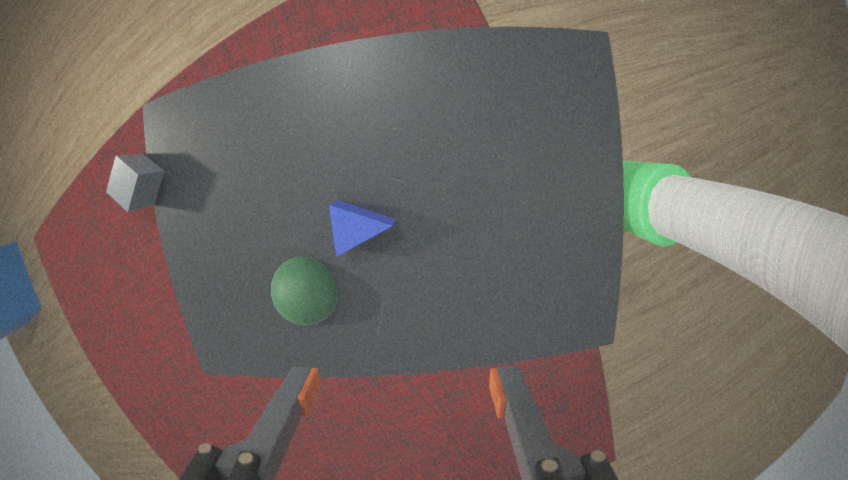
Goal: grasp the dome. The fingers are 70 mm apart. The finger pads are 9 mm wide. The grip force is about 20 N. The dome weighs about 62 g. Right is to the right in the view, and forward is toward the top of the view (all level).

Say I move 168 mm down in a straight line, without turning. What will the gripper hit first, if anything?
Nothing
